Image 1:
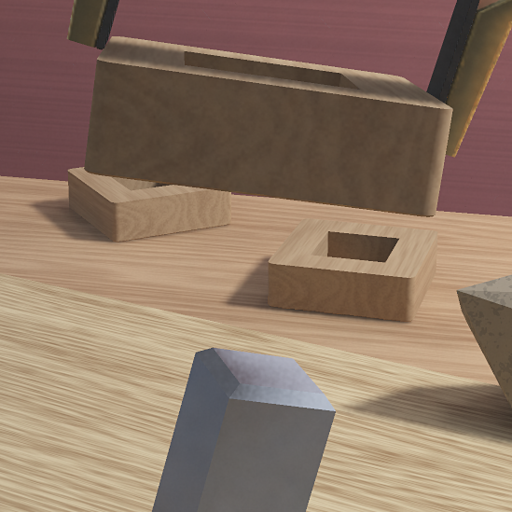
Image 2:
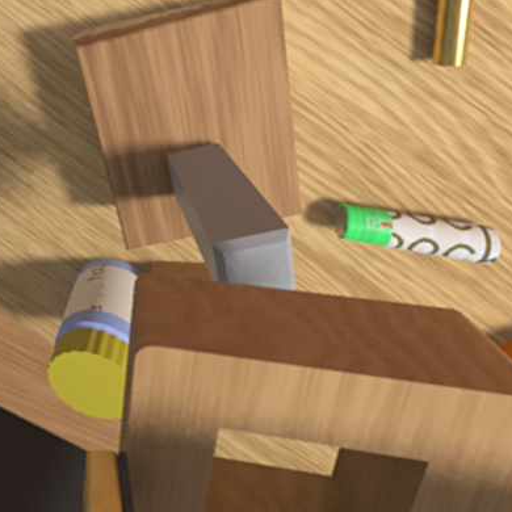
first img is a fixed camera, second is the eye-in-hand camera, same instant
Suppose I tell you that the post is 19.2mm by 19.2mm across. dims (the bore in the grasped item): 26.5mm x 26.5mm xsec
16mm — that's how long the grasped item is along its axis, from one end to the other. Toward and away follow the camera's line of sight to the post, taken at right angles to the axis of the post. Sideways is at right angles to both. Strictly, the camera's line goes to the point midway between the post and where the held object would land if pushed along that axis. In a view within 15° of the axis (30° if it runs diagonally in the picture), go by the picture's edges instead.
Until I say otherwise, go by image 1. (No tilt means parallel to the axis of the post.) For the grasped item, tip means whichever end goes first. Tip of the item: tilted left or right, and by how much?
Right by 7°
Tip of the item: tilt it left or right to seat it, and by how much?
Left by 7°
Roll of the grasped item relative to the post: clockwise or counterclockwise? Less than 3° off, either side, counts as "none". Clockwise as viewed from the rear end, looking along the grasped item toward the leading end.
Clockwise
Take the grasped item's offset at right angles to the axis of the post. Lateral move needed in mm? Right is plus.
11.1 mm
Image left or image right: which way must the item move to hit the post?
Image right
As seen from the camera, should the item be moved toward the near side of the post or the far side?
far
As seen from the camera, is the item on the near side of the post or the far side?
near
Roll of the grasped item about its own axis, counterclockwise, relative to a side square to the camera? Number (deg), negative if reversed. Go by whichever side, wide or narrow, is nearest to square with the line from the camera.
4
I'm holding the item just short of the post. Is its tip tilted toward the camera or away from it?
Toward the camera.
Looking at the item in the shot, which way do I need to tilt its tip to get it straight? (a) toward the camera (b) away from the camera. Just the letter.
b
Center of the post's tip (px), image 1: (267,370)
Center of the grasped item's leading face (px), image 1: (254,168)
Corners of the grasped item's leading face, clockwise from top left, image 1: (101,126), (387,164), (438,219), (82,173)
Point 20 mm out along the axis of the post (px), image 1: (299,259)
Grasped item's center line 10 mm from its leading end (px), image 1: (262,106)
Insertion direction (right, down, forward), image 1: [-0.27, 0.94, 0.22]
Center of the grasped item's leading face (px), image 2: (267,409)
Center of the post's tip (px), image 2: (258,271)
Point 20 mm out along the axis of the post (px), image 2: (297,337)
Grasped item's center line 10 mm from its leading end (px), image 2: (287,468)
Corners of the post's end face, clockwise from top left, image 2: (223,253), (286,240), (291,289), (231,301)
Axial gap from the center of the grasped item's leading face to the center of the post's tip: 33.5 mm
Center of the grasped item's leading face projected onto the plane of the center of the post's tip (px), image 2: (210,280)
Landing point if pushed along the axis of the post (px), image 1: (201,360)
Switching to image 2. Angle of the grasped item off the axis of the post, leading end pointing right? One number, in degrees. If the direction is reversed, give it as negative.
5
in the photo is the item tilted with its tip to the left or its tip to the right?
right
